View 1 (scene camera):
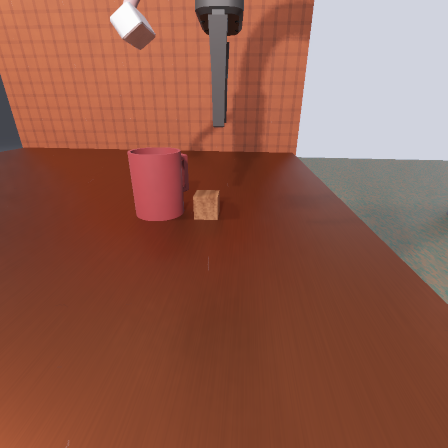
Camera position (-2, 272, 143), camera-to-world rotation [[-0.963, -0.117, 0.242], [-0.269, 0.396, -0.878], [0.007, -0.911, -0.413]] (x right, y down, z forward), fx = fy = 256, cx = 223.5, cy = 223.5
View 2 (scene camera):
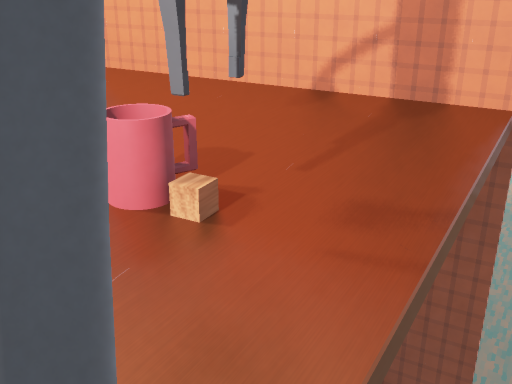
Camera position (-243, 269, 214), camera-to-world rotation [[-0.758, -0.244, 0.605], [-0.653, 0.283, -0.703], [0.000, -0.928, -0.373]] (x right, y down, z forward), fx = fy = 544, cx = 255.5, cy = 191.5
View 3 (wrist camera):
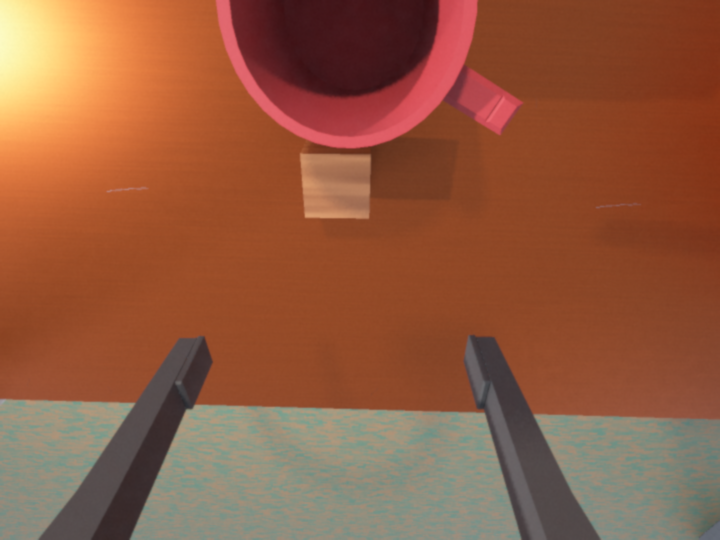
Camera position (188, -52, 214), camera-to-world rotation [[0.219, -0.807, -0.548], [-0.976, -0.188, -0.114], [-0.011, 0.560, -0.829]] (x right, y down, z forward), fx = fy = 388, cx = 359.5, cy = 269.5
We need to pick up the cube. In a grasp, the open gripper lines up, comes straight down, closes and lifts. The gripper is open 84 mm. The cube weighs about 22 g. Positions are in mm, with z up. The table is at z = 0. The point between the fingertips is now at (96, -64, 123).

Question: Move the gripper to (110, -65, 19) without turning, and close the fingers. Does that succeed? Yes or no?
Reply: Yes
